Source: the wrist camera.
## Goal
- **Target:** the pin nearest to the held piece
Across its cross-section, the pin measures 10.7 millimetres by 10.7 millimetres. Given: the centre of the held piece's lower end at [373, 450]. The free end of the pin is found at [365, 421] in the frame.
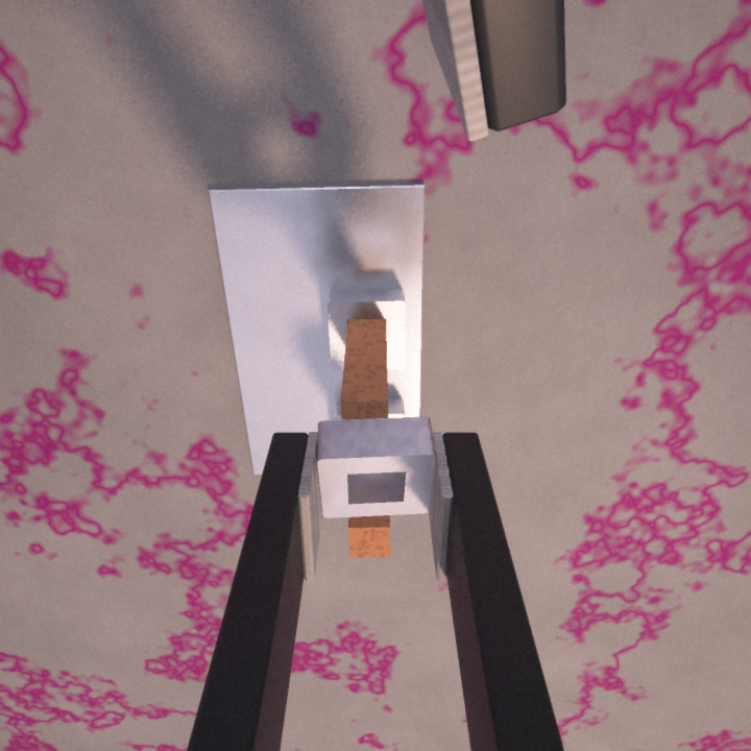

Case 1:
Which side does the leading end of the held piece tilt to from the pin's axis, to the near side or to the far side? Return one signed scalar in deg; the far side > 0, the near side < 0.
-18
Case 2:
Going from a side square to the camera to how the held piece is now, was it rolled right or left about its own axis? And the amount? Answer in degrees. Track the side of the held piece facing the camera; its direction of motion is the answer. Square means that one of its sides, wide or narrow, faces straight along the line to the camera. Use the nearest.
3° right
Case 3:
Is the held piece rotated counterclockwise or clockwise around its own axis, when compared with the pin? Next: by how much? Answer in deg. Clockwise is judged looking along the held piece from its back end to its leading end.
1° clockwise
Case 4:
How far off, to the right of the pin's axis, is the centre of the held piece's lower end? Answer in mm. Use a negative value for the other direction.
2
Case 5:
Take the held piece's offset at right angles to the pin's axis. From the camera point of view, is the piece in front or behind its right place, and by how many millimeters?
In front, 2 mm
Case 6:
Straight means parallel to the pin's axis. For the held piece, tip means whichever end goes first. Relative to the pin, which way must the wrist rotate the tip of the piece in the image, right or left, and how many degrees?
Right, 4 degrees
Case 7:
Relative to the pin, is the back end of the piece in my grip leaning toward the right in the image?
Yes
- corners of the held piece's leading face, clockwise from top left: [317, 419], [430, 415], [422, 476], [323, 481]
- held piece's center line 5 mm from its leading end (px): [375, 470]
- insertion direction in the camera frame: [0.00, -0.50, 0.87]
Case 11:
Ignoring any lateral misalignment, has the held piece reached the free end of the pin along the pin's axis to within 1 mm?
no
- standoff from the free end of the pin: 13 mm
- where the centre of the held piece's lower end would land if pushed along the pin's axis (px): [373, 415]
